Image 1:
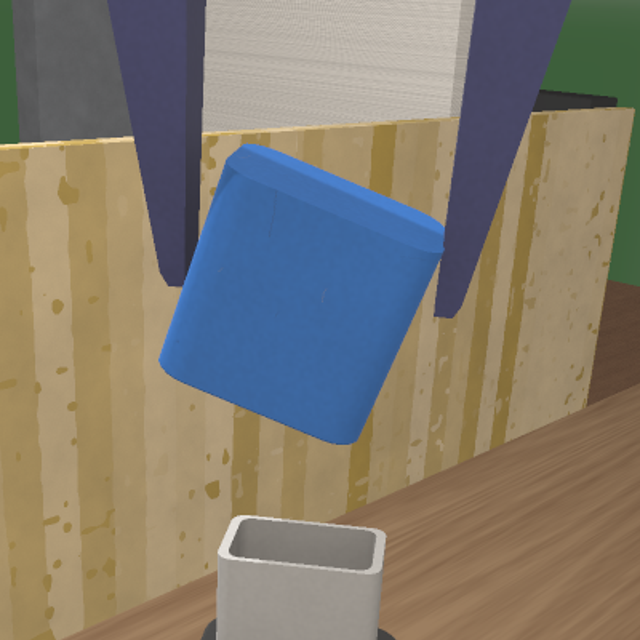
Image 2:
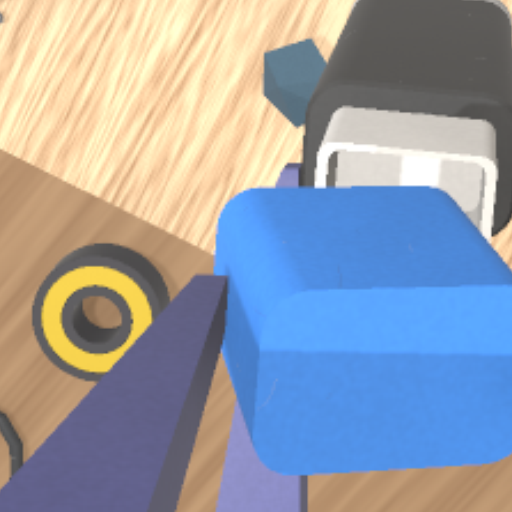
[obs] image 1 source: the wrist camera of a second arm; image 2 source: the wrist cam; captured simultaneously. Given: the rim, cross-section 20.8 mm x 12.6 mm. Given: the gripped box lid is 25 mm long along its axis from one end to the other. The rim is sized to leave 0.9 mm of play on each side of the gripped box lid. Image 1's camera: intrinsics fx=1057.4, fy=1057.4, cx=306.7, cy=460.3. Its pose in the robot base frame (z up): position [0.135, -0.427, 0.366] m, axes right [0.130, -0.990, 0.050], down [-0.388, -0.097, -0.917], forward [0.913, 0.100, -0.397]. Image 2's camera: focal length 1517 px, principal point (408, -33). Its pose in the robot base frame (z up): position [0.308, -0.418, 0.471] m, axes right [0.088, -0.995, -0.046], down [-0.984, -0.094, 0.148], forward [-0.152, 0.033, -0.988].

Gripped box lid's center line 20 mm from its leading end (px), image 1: (325, 234)
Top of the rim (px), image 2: (403, 202)
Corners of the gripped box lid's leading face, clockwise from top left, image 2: (219, 186), (463, 184), (446, 338), (207, 347)
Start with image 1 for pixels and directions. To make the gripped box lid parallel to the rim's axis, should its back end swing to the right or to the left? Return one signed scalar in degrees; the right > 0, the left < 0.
-18
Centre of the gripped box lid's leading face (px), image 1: (265, 385)
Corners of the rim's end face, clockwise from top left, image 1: (234, 513), (387, 529), (380, 575), (214, 557)
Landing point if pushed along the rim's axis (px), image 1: (259, 540)
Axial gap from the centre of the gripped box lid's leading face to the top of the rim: 21.2 mm
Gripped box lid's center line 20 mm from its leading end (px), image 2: (387, 355)
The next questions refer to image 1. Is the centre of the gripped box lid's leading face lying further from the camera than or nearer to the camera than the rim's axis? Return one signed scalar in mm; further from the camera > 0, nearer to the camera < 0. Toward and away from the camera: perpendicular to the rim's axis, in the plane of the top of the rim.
0.2
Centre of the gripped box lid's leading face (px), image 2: (336, 265)
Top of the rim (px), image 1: (303, 543)
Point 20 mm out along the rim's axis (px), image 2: (393, 261)
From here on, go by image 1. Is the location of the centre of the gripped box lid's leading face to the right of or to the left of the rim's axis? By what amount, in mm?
Left, 5.7 mm
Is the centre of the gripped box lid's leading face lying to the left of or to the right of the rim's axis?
Left
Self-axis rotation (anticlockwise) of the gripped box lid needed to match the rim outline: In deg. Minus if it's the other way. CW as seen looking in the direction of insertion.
0
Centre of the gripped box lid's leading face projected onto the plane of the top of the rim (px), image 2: (354, 201)
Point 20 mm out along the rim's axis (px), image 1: (311, 397)
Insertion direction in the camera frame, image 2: [0.05, -0.15, 0.99]
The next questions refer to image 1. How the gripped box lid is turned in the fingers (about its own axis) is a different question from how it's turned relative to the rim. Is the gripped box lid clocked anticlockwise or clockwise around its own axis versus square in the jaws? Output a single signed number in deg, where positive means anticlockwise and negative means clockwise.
0
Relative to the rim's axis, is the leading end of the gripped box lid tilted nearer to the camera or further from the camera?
Further
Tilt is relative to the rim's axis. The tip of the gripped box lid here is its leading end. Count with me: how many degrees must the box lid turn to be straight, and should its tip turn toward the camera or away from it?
5 degrees, toward the camera.
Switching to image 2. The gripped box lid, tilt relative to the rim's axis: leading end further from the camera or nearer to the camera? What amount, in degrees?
0°
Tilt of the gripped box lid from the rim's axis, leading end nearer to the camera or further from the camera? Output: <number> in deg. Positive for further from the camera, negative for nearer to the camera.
0
